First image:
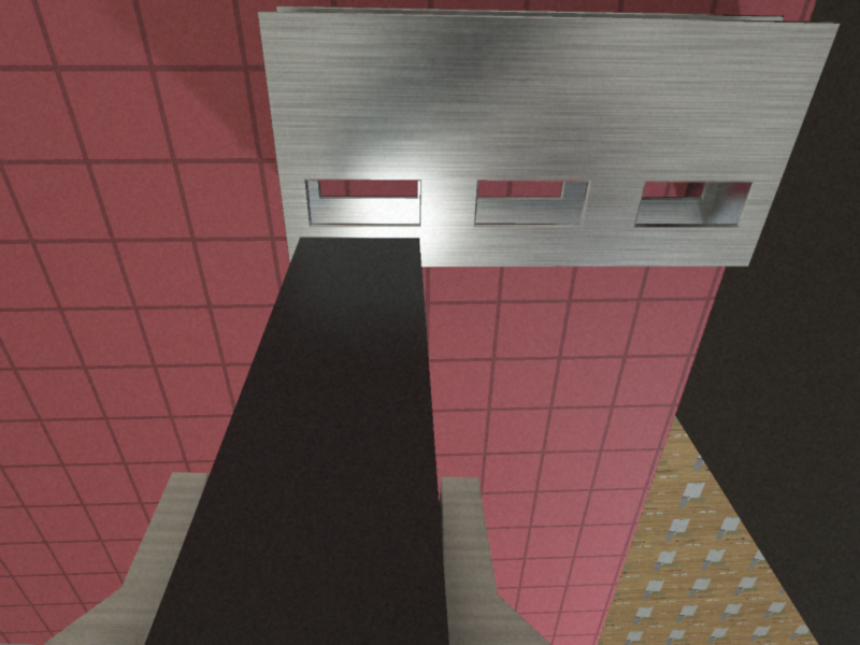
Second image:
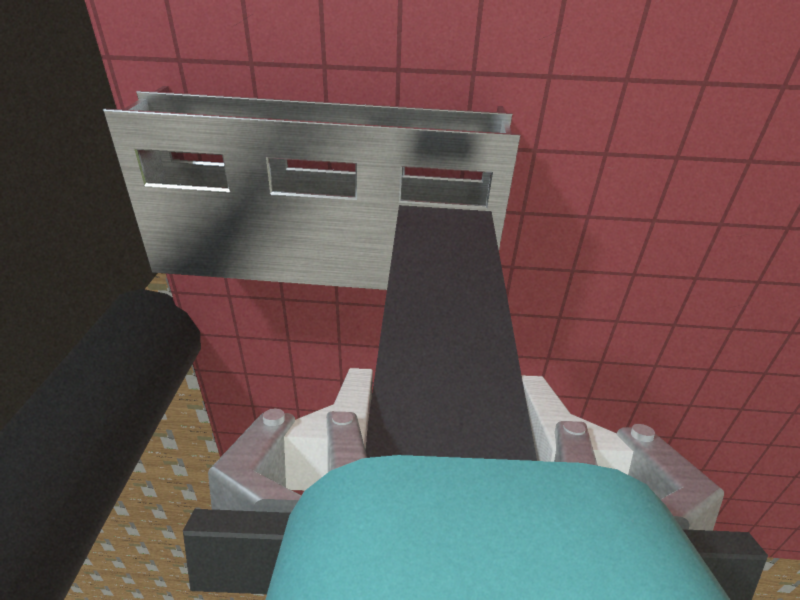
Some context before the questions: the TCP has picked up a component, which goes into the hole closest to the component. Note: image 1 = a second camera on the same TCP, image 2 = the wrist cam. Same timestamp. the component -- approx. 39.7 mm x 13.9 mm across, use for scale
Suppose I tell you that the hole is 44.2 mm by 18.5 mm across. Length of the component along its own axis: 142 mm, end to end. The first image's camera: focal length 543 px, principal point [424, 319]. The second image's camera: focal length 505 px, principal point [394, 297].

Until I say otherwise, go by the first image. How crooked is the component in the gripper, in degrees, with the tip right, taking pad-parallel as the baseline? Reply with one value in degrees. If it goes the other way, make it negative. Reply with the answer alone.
-3
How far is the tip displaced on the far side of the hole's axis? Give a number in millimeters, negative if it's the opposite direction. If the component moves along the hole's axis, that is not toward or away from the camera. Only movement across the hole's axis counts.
+2.4
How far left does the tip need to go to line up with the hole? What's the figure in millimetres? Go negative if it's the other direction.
+1.4
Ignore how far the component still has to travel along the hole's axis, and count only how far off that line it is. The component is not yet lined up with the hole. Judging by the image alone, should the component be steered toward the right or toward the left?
Toward the left
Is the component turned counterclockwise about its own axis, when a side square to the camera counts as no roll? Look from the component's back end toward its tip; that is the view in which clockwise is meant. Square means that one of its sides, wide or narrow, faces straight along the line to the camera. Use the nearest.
Yes
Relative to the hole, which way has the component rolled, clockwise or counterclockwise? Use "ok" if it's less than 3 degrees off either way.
ok
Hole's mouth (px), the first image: [364, 203]
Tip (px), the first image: [361, 255]
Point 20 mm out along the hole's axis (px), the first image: [361, 223]
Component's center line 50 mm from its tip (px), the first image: [349, 339]
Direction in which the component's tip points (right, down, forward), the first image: [-0.04, -0.54, 0.84]
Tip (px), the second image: [443, 222]
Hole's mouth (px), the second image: [444, 187]
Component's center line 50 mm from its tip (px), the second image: [444, 289]
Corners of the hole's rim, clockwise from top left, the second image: [402, 167], [491, 173], [485, 207], [400, 201]
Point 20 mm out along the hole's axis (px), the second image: [444, 205]
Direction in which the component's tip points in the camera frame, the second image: [0.07, -0.59, 0.80]
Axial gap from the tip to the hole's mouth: 42.3 mm
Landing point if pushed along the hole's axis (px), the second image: [443, 182]
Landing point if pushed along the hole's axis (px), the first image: [367, 210]
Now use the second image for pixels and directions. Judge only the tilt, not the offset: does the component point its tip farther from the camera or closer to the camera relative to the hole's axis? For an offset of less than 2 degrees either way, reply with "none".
none
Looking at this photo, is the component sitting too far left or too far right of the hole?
It's sitting too far left.
